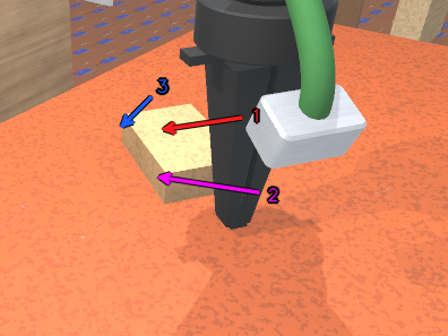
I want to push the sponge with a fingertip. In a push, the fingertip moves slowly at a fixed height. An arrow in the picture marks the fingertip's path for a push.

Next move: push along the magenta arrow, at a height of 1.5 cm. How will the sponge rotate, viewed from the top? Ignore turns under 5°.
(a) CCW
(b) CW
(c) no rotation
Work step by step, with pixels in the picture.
The push goes from (258, 192) to (160, 177).
In the picture, it goes mostly left.
The center of mass is at (178, 149).
The push's line passes below the center of mass.
Pushing left, below the center of mass, turns it clockwise.
Answer: b
